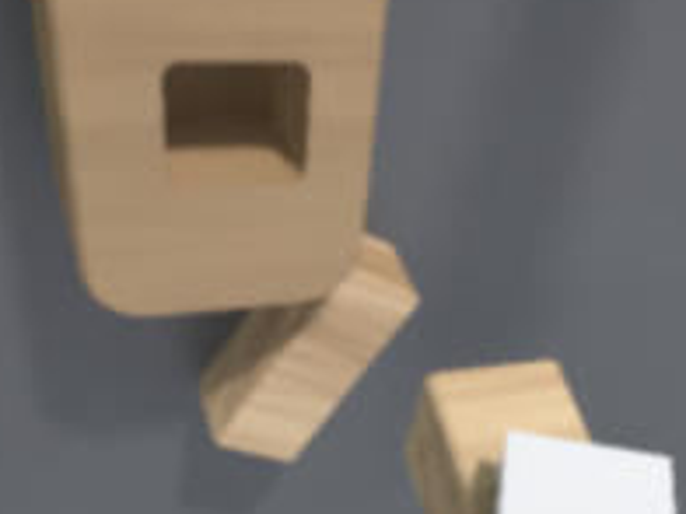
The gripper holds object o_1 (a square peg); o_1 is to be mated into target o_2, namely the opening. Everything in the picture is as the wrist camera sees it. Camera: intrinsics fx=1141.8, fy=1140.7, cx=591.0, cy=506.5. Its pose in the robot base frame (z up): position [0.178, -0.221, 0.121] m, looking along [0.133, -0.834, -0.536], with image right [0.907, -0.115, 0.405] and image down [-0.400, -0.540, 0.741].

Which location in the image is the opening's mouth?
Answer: [238, 127]
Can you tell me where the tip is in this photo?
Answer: [479, 410]
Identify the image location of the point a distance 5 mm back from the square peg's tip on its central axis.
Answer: [496, 455]
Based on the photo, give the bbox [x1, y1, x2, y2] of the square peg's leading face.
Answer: [402, 359, 560, 458]
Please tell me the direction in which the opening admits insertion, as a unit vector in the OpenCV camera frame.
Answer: [-0.41, -0.74, 0.54]
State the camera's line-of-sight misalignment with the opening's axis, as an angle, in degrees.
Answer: 34°
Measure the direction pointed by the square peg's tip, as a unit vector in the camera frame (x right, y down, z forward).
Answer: [-0.35, -0.83, 0.43]
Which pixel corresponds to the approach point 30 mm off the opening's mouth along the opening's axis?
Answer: [322, 324]
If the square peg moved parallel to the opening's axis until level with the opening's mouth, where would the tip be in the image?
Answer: [357, 169]
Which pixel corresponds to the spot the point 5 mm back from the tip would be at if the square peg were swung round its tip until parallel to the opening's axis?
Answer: [499, 450]
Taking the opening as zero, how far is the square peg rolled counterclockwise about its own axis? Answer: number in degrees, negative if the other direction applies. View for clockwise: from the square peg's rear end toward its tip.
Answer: 0
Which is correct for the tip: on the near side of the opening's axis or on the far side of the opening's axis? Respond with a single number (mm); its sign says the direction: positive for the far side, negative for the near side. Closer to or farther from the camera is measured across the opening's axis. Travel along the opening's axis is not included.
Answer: 10.2
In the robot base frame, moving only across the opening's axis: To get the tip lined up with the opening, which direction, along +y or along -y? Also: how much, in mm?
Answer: +y, 9.8 mm
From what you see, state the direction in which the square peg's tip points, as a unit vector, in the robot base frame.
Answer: [0.07, 0.13, -0.99]
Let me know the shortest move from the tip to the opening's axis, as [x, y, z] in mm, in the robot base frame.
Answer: [-9.7, 9.8, 0.0]
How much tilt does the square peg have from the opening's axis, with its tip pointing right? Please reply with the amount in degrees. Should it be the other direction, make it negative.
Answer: 5
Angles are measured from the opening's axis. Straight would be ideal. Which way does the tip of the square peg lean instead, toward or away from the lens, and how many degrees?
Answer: Toward the lens, 8°
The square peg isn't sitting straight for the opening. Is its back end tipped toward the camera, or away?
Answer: Away
